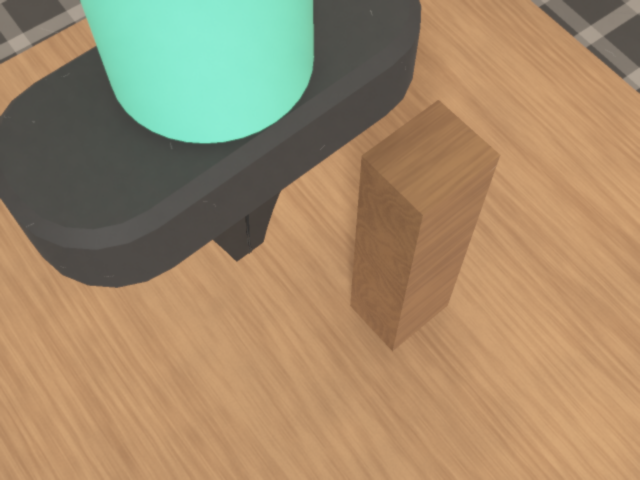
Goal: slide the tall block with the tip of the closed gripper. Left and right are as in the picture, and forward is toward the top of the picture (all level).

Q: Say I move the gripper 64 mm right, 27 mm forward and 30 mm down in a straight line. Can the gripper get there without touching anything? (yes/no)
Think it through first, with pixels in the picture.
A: Path of the gripper's tip: (247, 249) to (411, 223)
Height above the table: 37 mm to 7 mm
After 13 mm, the body of the gripper hits the tall block at (421, 112).
Answer: no
